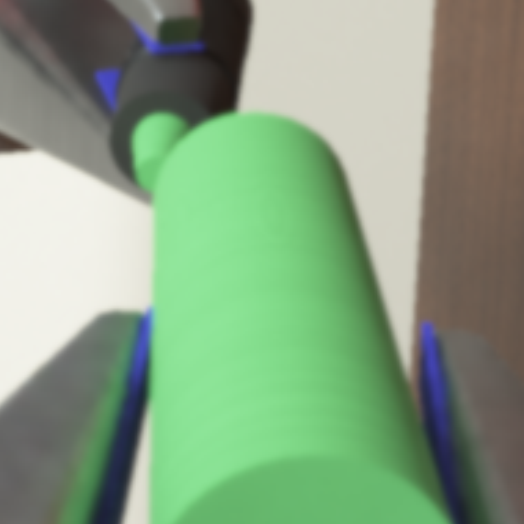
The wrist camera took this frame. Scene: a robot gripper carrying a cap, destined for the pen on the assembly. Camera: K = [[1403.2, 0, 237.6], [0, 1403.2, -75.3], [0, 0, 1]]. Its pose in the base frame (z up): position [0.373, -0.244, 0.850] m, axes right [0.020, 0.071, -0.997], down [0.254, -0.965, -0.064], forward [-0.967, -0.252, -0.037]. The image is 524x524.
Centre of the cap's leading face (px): x=252, y=202
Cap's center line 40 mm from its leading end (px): x=292, y=493
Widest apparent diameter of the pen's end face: 39 px
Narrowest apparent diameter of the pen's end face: 36 px
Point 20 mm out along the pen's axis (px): x=125, y=282
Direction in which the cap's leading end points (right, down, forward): [-0.05, -0.25, 0.97]
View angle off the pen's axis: 25°
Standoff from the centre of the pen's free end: 4.8 mm
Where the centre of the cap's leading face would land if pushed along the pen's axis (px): x=254, y=179
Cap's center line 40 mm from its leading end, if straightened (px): x=219, y=491

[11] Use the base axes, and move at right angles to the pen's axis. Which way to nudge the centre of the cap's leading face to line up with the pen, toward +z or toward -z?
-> +z

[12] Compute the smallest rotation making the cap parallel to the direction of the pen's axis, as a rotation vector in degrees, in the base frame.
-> [0, -6, 0]

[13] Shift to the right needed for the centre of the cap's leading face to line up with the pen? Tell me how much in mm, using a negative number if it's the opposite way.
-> -9.0

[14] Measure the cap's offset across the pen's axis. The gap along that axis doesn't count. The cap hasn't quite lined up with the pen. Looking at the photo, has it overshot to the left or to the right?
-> It has overshot to the right.

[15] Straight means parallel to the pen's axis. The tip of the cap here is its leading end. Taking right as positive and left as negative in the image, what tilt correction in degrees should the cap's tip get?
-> 6°

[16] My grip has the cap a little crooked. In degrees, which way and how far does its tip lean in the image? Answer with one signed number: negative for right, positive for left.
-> 6°

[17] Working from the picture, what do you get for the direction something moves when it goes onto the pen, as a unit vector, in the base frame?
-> [-1.00, 0.00, -0.08]

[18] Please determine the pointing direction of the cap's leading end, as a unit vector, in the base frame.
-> [-1.00, 0.00, 0.03]
